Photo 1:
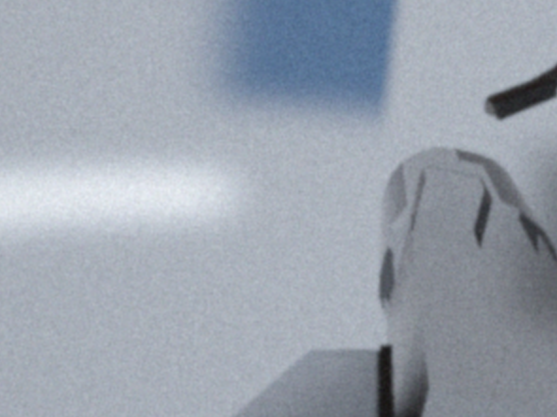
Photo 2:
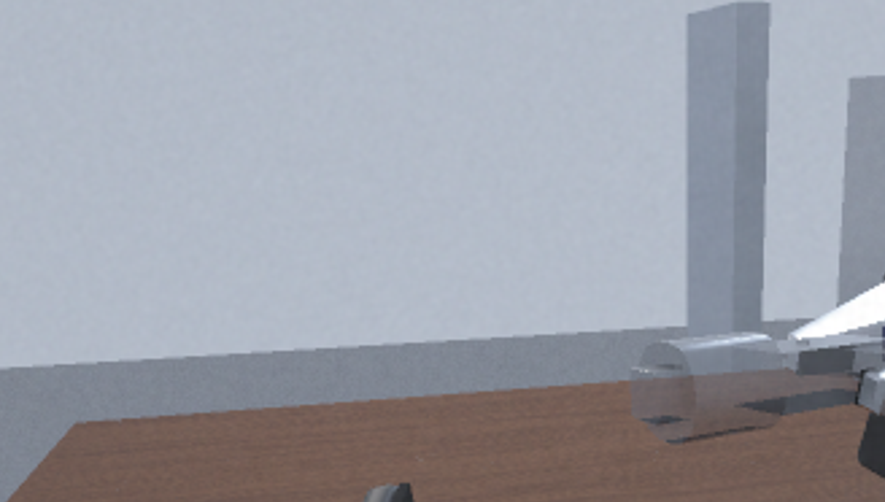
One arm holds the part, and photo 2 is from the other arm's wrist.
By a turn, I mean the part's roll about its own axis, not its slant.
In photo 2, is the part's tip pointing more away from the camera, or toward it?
toward
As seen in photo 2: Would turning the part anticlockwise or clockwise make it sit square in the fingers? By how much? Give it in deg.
clockwise, 13°
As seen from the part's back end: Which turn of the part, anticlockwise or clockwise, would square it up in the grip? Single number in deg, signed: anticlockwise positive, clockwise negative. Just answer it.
13
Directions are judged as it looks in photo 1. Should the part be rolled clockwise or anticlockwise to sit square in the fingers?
anticlockwise
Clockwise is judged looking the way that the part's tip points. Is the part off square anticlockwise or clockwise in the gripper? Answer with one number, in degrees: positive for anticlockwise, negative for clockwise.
-13
